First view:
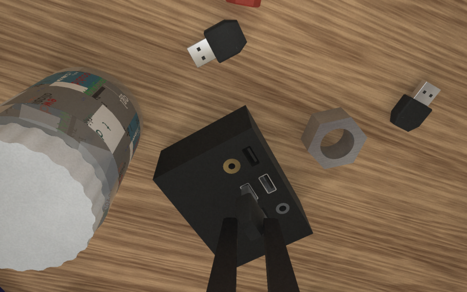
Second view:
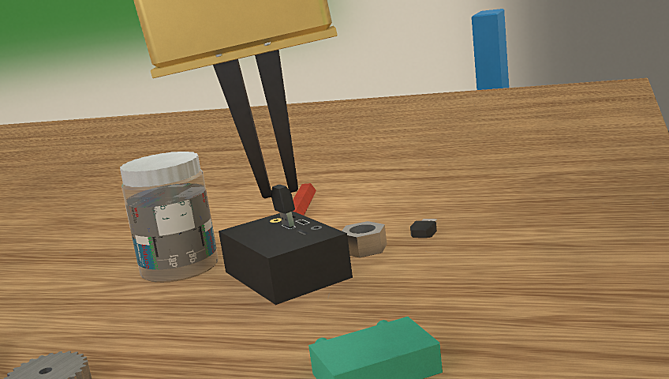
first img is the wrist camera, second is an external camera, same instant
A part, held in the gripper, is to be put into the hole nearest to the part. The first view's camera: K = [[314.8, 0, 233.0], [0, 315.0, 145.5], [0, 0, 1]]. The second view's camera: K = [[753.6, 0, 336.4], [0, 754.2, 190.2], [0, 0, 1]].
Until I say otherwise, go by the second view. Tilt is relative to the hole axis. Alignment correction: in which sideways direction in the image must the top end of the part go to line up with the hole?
Right
